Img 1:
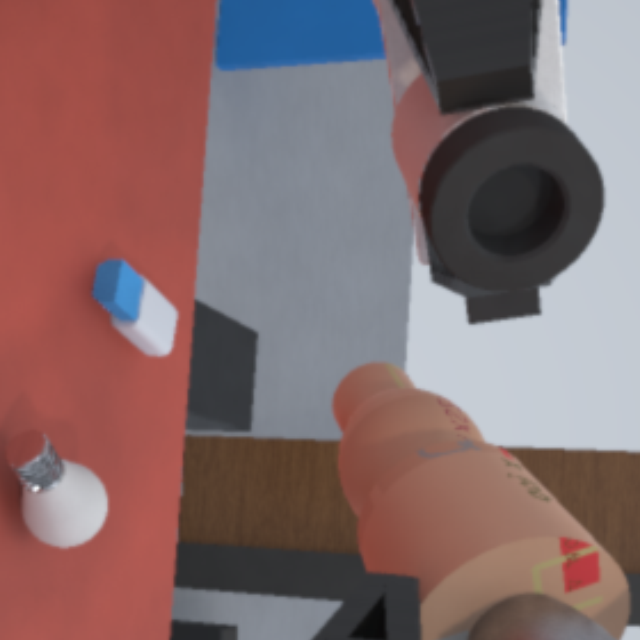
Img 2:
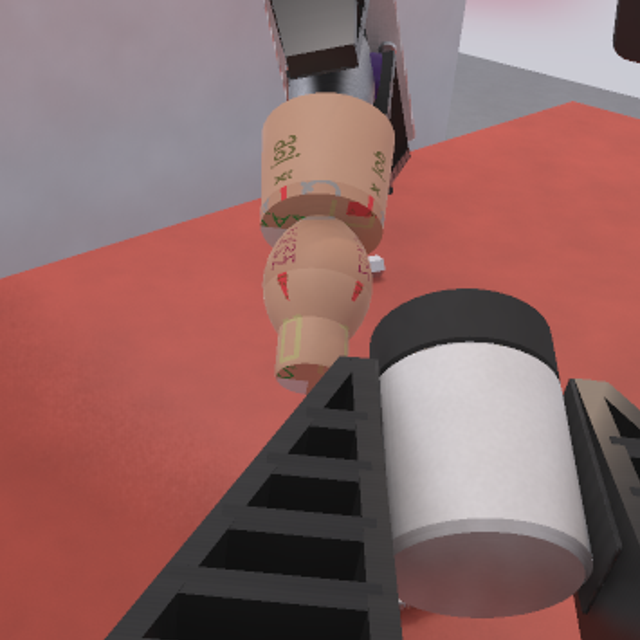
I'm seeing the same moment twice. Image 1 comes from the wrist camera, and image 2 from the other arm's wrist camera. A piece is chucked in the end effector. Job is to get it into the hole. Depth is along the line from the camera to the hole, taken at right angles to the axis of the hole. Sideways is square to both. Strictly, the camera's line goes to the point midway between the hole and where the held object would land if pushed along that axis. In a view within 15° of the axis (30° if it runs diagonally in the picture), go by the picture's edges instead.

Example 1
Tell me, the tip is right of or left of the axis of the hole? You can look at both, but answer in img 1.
Left
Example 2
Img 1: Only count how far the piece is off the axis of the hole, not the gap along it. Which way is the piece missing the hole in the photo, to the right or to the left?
It's missing it to the left.
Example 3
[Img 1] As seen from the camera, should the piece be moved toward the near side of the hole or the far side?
near
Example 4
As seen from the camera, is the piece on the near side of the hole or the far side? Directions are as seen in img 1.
far
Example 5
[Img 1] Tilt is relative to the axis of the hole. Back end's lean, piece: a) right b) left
a
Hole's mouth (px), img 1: [517, 213]
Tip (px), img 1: [371, 397]
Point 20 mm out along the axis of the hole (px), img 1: [552, 273]
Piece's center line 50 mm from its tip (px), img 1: [492, 596]
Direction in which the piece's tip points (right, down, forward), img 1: [-0.23, -0.52, 0.82]
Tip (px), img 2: [310, 379]
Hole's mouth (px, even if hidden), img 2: [459, 345]
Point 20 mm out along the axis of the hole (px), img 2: [449, 249]
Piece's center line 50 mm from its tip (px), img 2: [326, 166]
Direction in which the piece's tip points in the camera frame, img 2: [-0.10, 0.82, -0.56]
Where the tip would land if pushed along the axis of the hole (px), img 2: [308, 430]
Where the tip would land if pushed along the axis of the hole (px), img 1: [361, 362]
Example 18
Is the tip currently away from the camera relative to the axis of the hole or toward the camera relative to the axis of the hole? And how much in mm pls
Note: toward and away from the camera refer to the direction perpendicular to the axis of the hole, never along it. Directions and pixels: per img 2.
Away, 24 mm
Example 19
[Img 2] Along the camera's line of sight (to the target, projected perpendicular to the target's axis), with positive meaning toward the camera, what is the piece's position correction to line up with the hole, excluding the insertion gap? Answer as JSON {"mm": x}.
{"mm": 24}
